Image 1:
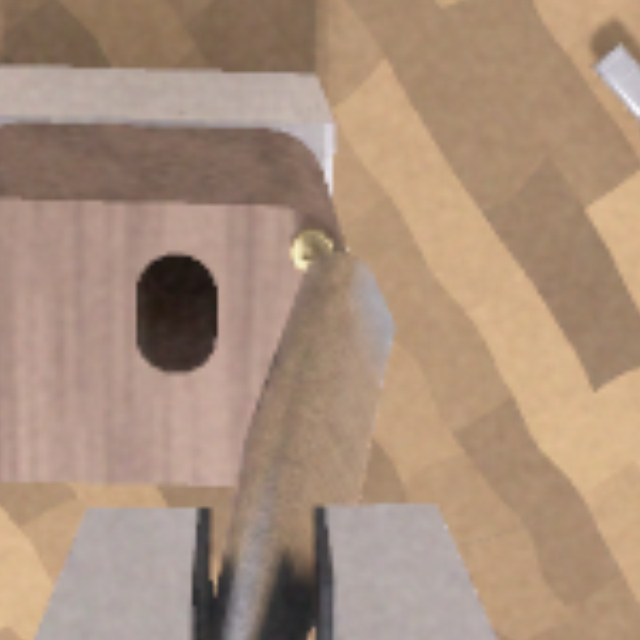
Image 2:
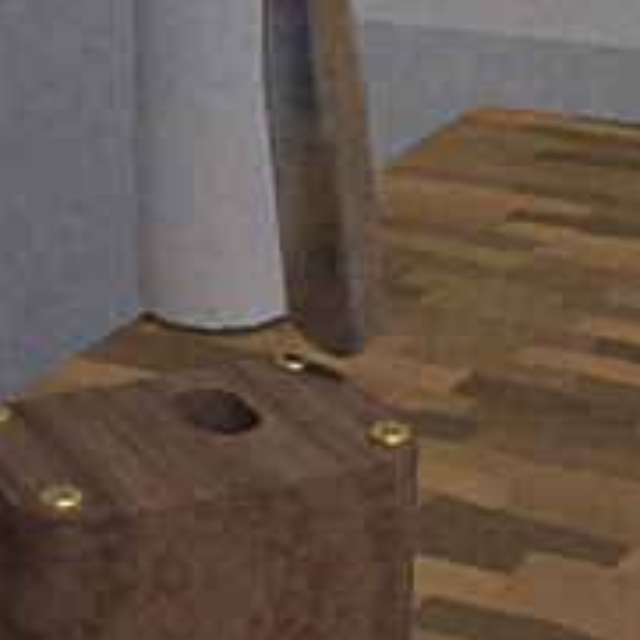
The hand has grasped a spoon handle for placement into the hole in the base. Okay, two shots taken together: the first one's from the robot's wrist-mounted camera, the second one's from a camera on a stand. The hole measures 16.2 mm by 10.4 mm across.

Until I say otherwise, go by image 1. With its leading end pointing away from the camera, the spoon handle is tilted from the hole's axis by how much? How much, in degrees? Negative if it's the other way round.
-7.4
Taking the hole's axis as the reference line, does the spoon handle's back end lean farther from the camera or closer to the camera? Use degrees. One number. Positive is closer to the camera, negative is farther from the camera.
-7.4
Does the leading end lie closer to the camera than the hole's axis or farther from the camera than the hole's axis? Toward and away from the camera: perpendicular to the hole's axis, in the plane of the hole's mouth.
closer
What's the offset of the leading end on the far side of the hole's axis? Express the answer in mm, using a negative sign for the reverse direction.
-2.2
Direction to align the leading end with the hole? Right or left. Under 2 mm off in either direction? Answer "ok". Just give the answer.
left
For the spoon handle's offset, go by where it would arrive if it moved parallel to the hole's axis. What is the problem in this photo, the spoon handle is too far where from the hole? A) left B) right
B
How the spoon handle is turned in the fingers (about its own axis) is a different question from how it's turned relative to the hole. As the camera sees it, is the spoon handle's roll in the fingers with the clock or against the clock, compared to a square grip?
against the clock
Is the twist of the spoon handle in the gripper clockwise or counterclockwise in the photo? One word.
counterclockwise
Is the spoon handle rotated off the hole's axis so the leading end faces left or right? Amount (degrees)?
11.7° right
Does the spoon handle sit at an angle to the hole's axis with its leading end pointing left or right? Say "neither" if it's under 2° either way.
right
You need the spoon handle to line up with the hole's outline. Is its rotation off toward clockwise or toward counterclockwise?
It's off toward counterclockwise.
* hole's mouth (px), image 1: (176, 314)
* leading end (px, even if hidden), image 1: (351, 293)
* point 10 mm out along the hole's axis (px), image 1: (174, 339)
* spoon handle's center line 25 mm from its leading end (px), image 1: (325, 388)
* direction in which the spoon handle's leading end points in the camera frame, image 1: [0.17, -0.49, 0.85]
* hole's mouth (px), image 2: (215, 410)
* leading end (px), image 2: (337, 344)
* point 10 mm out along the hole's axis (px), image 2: (215, 344)
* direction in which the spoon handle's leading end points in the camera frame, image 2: [0.16, 0.86, 0.49]
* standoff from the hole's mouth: 4.6 mm
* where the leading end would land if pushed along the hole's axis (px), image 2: (337, 373)
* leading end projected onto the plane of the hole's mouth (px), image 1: (348, 283)
